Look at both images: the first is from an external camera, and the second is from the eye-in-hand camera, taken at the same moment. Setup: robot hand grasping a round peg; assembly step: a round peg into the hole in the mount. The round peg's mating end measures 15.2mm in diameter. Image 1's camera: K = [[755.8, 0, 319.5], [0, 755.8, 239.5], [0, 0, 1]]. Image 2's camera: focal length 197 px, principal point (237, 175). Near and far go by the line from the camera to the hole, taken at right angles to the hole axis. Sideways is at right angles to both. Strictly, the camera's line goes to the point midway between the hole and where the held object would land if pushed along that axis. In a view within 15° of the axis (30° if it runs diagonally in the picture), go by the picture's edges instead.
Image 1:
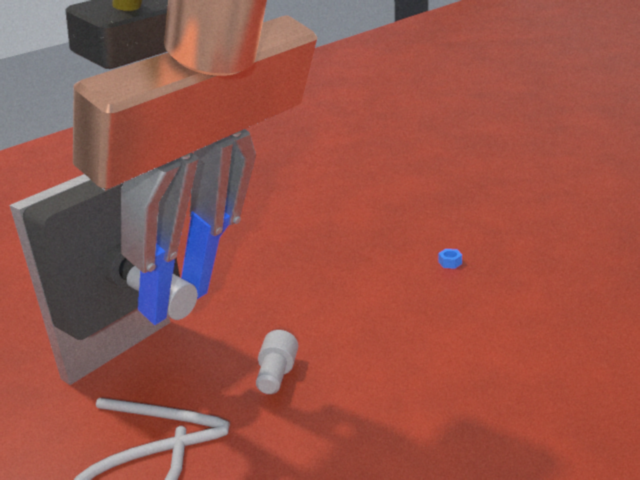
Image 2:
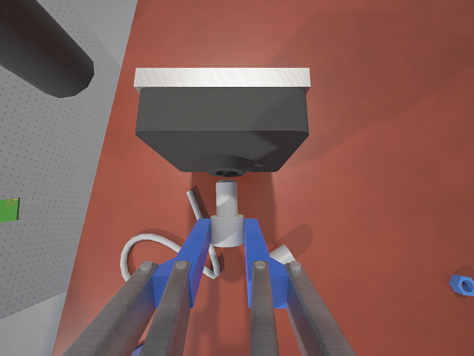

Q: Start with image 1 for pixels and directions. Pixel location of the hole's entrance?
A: (129, 267)
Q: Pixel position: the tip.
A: (134, 274)
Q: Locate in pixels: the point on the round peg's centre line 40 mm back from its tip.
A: (178, 299)
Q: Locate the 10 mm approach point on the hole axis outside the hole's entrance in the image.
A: (139, 272)
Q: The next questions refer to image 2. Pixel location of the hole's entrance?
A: (226, 173)
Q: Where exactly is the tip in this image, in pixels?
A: (226, 180)
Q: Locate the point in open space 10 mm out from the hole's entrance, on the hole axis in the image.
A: (226, 187)
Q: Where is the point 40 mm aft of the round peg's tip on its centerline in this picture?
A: (227, 236)
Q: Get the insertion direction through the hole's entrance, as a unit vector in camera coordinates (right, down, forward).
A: [0.00, -0.98, 0.21]
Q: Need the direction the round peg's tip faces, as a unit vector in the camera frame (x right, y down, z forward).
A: [-0.03, -1.00, 0.09]
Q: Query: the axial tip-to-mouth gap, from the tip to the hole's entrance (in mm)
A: 4.0 mm
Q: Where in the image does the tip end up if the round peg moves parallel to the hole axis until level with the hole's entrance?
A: (226, 174)
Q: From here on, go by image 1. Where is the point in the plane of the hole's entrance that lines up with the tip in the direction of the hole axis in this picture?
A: (130, 272)
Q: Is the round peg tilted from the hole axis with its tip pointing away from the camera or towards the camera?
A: Towards
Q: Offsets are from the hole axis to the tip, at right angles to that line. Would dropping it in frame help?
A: No
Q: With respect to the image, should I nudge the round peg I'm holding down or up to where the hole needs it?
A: up
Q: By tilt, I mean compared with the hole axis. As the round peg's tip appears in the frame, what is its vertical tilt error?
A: Tip tilted up
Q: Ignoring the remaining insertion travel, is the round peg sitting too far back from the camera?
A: Yes.
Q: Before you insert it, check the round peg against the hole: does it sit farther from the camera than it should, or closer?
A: Farther
